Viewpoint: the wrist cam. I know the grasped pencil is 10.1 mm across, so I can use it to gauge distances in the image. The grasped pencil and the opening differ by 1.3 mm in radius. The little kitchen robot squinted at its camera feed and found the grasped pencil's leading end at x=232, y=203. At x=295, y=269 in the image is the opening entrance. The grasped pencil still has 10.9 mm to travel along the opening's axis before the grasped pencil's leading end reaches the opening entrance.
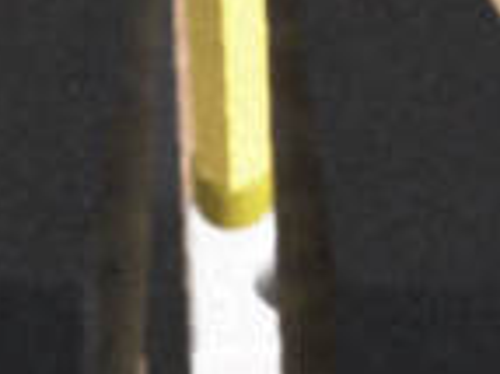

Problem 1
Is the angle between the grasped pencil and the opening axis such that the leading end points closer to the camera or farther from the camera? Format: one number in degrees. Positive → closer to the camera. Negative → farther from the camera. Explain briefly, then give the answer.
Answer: If it were straight, the grasped pencil would be seen about 36° from end-on
It's seen about 37° from end-on
Its back end leans 37 - 36 = 1° farther from the camera, so its leading end points closer to the camera
Answer: 1
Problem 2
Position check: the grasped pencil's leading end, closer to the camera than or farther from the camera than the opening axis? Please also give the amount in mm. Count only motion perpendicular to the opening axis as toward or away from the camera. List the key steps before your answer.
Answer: Leading end at x=232, y=203, opening at x=295, y=269
Gap along the axis ≈ 10.9 mm
Pushed straight in, it lands at x=232, y=255
Its miss has a component of 12.0 px farther from the camera
Scale that way ≈ 6.73 px/mm
Offset = 12.0 / 6.73 = 1.8 mm
Answer: farther, 1.8 mm
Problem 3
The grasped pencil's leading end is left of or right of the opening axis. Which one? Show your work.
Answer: Leading end at x=232, y=203, opening at x=295, y=269
Gap along the axis ≈ 10.9 mm
Pushed straight in, it lands at x=232, y=255
Its miss has a component of 63.3 px left
Scale that way ≈ 7.66 px/mm
Offset = 63.3 / 7.66 = 8.3 mm
Answer: left
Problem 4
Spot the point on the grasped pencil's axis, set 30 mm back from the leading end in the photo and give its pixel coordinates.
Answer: x=224, y=41
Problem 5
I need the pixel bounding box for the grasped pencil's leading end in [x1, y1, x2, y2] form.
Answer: [201, 177, 264, 230]
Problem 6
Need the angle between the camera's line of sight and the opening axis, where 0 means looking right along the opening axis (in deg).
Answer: 34°
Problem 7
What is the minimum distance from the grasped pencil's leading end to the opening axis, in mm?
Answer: 8.5 mm
